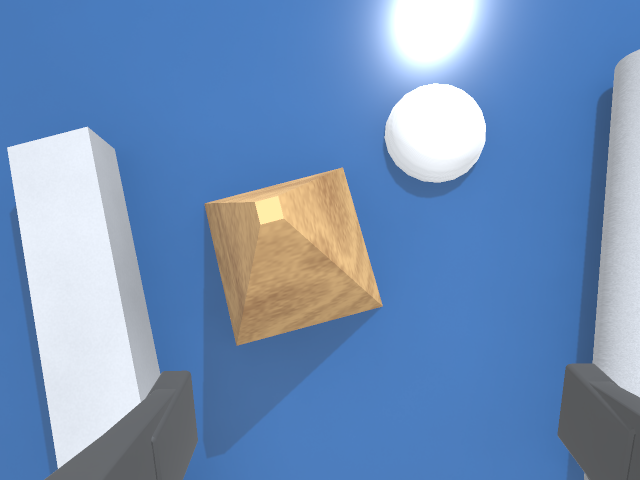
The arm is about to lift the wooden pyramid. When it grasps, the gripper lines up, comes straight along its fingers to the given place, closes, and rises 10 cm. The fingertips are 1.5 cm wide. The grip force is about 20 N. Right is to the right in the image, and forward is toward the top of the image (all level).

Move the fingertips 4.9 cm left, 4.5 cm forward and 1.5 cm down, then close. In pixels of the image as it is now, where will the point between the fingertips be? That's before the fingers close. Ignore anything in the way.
[181, 212]

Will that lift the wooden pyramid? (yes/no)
yes

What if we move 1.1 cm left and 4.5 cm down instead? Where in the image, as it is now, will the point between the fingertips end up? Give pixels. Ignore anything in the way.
[324, 379]

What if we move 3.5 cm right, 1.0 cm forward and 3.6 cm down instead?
[483, 346]

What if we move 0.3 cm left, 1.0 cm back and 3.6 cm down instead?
[355, 417]

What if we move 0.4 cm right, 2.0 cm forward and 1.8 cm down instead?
[381, 310]

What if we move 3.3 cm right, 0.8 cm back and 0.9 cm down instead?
[521, 435]

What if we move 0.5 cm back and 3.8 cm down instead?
[363, 400]

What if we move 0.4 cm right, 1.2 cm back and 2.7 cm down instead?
[382, 433]
